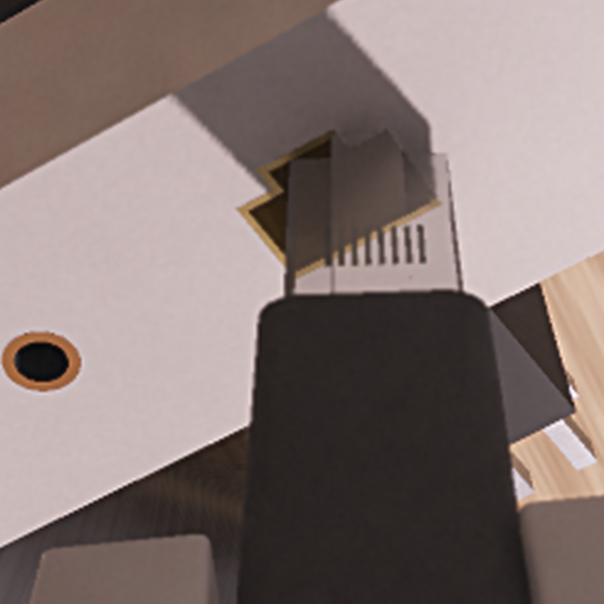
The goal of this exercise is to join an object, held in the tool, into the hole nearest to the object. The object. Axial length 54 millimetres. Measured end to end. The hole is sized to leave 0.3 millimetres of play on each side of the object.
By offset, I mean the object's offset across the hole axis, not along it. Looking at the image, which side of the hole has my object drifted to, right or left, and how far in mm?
Right, 2.5 mm

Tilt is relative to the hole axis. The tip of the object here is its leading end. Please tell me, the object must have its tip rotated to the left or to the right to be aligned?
To the left.

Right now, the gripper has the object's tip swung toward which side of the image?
Right

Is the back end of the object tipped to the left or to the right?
left

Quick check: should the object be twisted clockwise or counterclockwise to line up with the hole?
counterclockwise

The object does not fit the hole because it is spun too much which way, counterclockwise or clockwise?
clockwise

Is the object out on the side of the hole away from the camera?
No

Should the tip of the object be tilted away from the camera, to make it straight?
Yes

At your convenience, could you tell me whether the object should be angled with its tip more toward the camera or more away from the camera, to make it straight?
Away

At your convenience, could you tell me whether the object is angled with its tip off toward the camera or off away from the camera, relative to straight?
Toward
